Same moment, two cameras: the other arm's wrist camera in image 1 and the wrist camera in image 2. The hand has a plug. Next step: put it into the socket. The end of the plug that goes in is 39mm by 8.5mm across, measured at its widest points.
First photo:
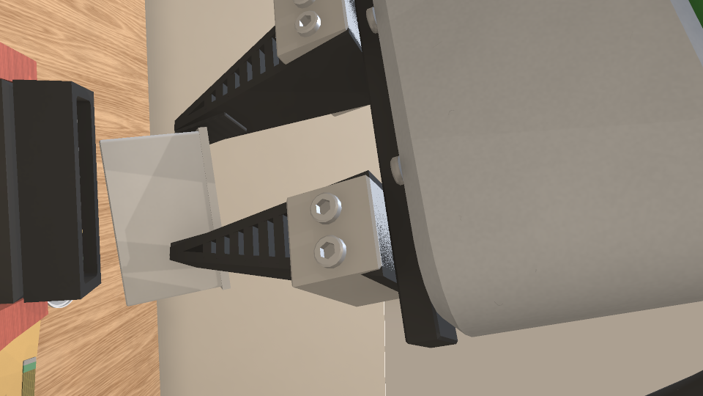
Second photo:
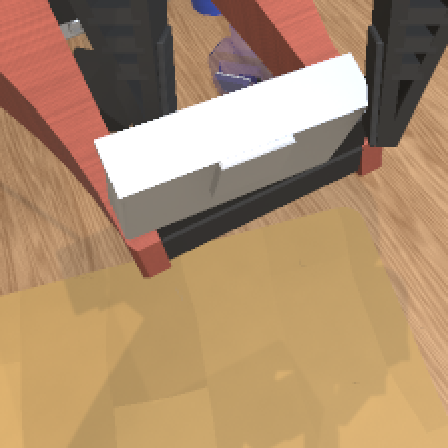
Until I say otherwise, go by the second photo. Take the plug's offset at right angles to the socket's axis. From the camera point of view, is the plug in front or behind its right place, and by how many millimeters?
In front, 10.1 mm

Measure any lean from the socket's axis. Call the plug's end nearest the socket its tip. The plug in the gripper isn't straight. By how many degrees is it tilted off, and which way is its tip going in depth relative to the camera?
8°, tip away from the camera

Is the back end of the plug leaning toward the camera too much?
Yes

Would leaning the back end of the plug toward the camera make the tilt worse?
Yes

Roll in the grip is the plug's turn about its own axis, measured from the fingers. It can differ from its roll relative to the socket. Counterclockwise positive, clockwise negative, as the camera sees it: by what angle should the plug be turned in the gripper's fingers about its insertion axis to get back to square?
-26°

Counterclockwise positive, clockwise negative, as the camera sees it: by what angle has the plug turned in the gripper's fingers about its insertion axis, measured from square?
26°

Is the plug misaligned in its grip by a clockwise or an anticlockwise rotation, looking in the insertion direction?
Anticlockwise

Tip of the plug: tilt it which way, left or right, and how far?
10° to the right

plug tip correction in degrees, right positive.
10

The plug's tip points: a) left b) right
a

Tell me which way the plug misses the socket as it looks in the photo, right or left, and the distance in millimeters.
Left, 5.1 millimeters

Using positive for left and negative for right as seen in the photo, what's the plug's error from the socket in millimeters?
+5.1 mm

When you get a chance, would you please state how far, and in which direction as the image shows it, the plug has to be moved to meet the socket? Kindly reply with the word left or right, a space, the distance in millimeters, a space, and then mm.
right 5.1 mm
